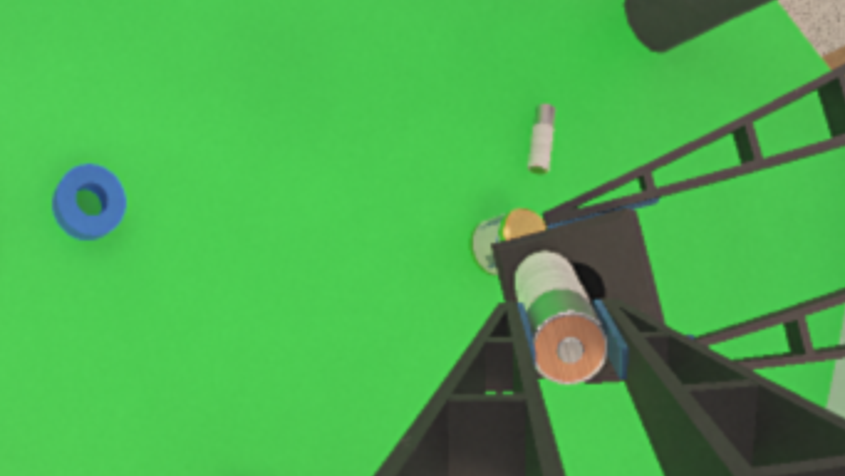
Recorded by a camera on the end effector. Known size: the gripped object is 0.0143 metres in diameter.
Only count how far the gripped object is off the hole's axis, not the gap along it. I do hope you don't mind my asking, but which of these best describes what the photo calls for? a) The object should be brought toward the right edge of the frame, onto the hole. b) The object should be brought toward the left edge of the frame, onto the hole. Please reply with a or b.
a
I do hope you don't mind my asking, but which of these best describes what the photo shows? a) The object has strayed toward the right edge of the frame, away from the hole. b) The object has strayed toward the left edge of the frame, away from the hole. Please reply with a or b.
b
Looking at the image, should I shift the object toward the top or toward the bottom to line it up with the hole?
Shift it toward the bottom of the image.
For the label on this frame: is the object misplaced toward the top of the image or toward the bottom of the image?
Top
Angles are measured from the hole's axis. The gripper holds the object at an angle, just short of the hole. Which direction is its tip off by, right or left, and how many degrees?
Left, 16 degrees
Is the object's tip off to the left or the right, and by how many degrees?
The left, 16°
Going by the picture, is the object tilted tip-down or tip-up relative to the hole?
tip-up
